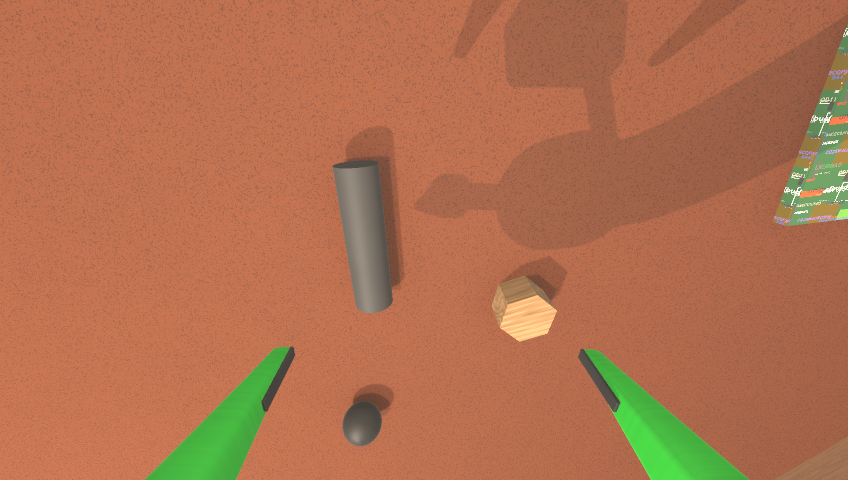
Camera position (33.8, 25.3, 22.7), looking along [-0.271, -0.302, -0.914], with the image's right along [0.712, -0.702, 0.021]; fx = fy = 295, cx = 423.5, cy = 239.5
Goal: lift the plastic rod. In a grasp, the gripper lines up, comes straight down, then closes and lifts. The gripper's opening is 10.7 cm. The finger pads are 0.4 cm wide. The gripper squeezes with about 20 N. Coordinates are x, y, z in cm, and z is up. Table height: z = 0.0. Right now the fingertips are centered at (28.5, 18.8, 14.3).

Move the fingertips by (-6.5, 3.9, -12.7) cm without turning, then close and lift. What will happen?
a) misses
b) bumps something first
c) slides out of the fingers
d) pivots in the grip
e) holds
e
